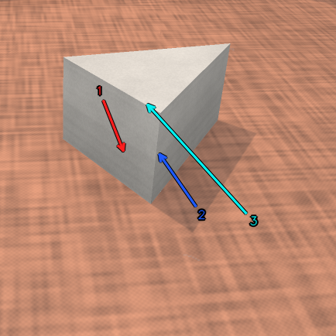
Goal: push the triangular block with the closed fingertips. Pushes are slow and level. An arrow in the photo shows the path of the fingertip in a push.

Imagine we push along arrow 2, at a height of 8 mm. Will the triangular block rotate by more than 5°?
Yes.
